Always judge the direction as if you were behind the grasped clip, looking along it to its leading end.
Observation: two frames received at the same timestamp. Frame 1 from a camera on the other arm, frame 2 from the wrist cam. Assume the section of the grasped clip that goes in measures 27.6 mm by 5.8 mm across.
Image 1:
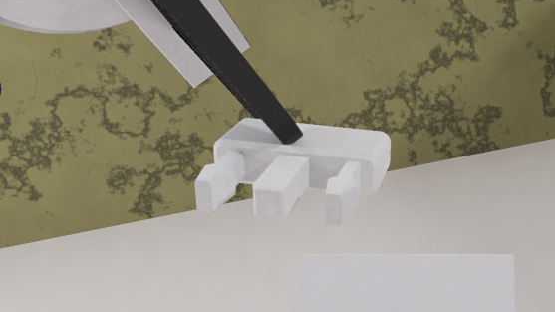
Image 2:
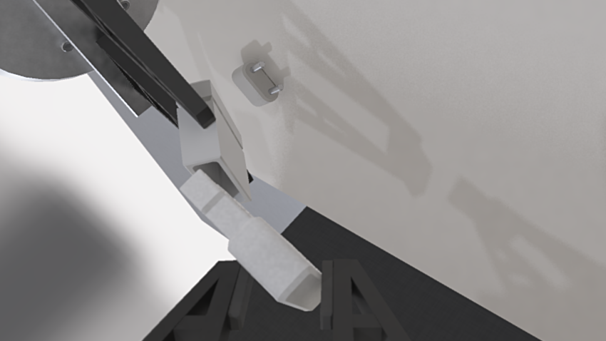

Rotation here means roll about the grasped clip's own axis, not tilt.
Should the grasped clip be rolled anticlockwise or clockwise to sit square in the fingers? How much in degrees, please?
10 deg clockwise
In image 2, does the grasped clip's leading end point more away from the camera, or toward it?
Away
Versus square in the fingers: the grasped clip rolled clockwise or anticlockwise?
Anticlockwise
